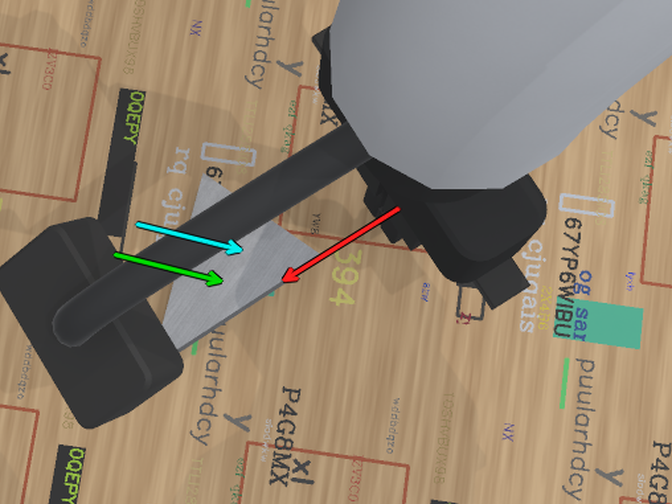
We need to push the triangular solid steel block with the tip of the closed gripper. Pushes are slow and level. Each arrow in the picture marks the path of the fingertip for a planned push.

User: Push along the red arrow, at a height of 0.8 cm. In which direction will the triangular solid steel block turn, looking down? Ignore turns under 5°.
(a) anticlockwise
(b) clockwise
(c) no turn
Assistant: b
